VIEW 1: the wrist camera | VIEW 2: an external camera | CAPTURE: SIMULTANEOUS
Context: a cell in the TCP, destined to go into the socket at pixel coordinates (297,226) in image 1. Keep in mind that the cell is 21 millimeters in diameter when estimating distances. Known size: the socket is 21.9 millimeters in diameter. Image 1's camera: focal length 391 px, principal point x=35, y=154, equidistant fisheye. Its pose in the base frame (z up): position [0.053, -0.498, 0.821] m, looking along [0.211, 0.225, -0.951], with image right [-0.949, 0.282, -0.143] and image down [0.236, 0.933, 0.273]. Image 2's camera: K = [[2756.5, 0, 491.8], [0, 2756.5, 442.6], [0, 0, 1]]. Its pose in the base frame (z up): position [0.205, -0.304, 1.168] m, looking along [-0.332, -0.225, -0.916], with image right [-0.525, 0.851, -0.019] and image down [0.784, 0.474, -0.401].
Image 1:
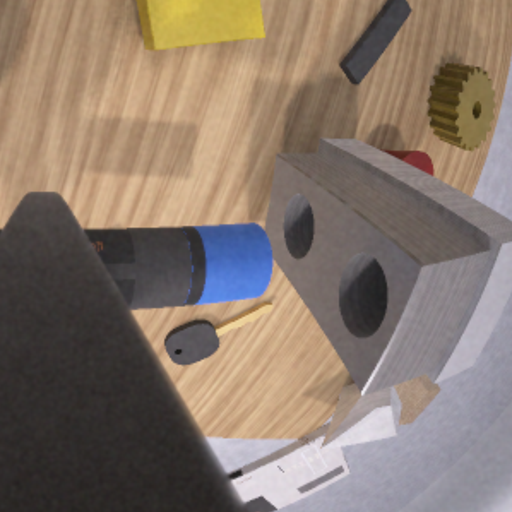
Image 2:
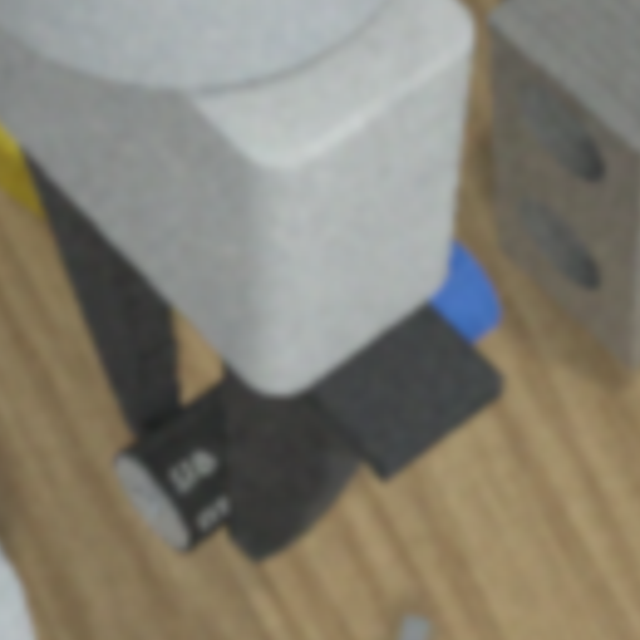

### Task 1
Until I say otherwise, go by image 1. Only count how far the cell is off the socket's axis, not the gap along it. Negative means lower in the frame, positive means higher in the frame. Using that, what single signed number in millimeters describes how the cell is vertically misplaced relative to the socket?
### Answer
-9 mm
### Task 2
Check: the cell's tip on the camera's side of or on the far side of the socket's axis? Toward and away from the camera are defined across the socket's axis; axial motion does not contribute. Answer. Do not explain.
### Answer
camera's side
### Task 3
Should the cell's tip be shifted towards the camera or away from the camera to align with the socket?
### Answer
away
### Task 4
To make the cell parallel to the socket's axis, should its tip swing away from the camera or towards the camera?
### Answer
towards
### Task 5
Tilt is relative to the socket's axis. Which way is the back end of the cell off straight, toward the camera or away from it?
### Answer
Toward the camera, by 7°.
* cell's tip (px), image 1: x=253, y=260
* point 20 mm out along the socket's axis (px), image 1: x=246, y=229
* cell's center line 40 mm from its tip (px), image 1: x=115, y=269
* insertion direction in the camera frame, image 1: [0.99, 0.00, -0.15]
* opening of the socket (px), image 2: x=559, y=244
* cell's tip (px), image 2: x=461, y=279
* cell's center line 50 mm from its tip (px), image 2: x=243, y=437
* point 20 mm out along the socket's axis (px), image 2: x=482, y=311
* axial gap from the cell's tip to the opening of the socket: 24 mm
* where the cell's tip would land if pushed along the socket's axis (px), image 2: x=559, y=194
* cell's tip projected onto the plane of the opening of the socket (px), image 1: x=324, y=254
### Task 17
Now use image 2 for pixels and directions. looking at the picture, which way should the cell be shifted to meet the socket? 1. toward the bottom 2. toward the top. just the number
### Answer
1
